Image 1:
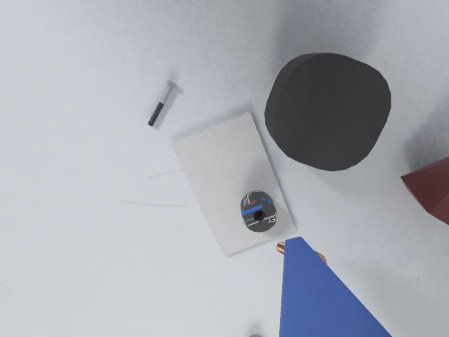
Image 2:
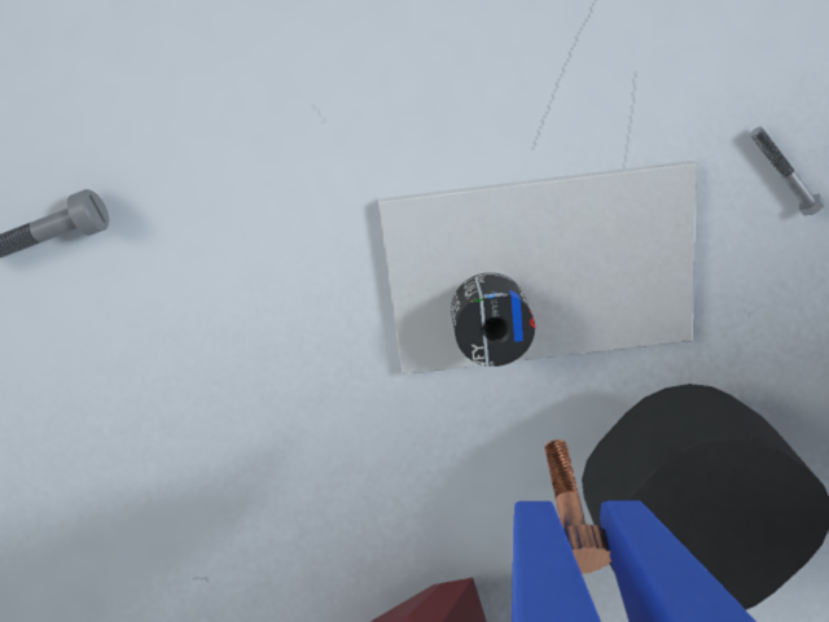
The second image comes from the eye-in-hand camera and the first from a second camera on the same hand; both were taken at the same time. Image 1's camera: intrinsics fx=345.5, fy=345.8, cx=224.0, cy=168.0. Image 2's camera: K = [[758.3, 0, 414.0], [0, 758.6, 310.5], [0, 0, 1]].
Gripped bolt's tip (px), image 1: [280, 246]
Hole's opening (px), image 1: [259, 216]
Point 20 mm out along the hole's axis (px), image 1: [265, 236]
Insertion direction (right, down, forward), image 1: [-0.04, -0.31, 0.95]
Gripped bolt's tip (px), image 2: [555, 445]
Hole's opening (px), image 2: [495, 330]
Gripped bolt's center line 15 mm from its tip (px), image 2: [573, 526]
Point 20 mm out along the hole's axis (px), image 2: [507, 373]
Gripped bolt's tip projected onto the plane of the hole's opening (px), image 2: [520, 346]
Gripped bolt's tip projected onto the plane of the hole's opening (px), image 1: [264, 204]
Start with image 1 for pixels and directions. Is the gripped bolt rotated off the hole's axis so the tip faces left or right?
Left
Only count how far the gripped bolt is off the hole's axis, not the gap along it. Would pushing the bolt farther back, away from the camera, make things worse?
No
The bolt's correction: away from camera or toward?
Away from the camera.
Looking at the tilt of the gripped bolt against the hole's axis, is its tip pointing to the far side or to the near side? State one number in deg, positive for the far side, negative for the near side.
1.6
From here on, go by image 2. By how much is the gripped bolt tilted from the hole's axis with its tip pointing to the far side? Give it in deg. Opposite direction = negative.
-24.1
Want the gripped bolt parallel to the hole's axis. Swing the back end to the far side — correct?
No
